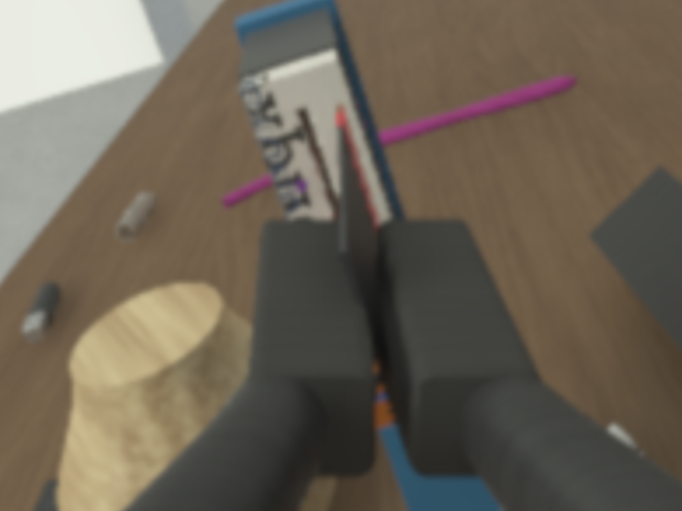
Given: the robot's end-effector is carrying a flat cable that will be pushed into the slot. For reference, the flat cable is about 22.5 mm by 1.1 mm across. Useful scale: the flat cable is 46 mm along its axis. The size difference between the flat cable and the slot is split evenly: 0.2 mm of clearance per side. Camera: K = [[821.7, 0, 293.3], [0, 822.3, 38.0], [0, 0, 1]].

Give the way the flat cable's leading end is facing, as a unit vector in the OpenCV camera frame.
[0.05, -0.21, 0.98]
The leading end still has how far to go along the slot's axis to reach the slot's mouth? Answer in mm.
4.3 mm
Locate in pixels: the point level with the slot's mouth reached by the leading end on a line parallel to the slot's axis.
(359, 163)
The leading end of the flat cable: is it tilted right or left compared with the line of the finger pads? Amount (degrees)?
3 degrees right
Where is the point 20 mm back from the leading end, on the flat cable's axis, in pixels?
(367, 234)
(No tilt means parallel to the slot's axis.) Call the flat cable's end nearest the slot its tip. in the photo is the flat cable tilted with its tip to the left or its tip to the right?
right
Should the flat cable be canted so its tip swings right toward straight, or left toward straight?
Left
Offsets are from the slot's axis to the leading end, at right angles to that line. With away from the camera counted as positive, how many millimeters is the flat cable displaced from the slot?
-1.4 mm
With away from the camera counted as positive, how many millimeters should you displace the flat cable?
1.4 mm
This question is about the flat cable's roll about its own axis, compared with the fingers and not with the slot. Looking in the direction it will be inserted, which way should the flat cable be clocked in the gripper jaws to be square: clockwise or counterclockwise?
Clockwise
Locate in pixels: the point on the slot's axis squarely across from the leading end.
(326, 189)
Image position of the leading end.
(362, 174)
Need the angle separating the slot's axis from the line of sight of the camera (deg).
23
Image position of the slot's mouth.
(325, 177)
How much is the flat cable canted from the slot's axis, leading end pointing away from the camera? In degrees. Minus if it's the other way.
2
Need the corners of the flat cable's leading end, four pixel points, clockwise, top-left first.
(336, 104), (343, 102), (387, 241), (380, 243)
